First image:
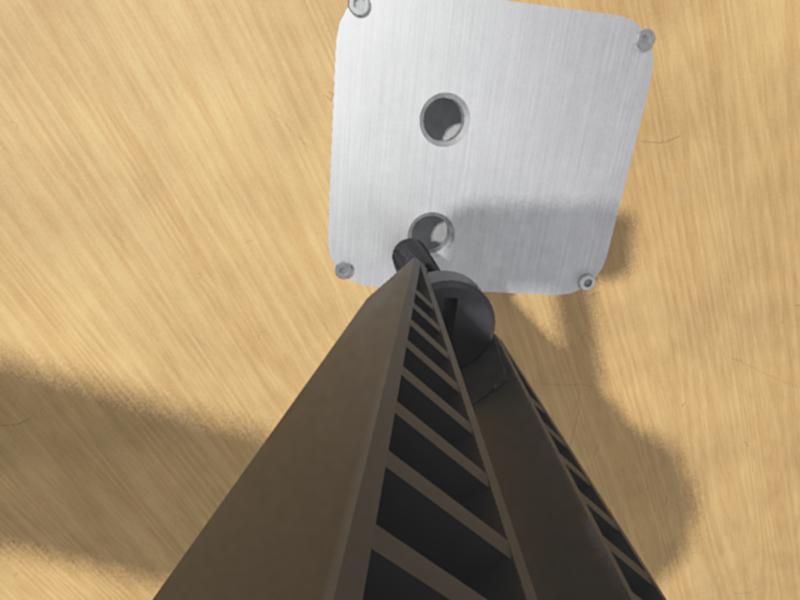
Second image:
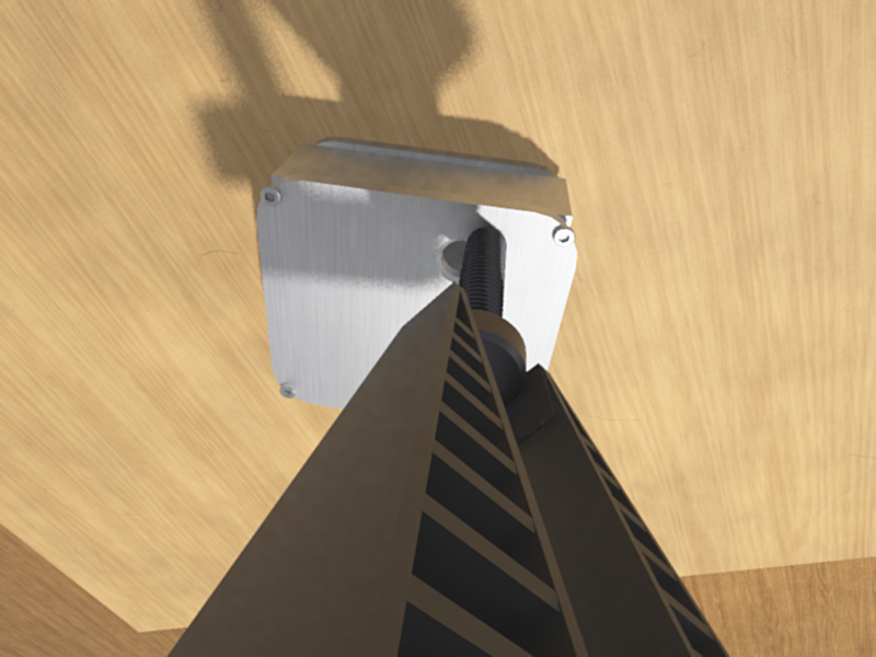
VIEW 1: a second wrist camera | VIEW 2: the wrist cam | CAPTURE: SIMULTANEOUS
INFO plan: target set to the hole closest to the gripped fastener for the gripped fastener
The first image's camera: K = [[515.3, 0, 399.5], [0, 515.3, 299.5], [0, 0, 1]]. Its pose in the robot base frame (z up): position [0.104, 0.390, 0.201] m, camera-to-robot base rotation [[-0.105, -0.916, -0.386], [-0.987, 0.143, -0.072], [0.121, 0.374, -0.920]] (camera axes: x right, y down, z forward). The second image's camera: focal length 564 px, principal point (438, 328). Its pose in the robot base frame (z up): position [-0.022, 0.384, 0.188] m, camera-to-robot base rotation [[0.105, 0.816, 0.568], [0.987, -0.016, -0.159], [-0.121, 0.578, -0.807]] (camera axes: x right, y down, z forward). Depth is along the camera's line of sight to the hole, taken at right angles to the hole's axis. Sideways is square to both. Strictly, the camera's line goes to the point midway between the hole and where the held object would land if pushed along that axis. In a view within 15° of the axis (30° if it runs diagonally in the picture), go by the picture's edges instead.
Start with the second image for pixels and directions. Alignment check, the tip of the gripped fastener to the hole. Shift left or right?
Left

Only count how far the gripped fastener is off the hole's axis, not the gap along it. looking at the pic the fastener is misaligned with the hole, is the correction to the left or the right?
to the left

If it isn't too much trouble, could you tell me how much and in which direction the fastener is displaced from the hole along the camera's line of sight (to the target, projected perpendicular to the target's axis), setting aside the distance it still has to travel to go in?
6.8 mm toward the camera
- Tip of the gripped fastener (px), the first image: (409, 255)
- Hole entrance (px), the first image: (431, 235)
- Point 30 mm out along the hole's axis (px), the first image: (450, 264)
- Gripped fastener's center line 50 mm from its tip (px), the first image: (439, 315)
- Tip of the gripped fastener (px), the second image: (486, 244)
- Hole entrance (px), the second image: (461, 261)
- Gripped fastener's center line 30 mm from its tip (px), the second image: (479, 301)
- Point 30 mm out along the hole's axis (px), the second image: (451, 318)
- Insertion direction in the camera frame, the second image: [0.12, -0.58, 0.81]
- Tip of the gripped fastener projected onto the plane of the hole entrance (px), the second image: (486, 244)
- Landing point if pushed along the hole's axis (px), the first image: (409, 254)
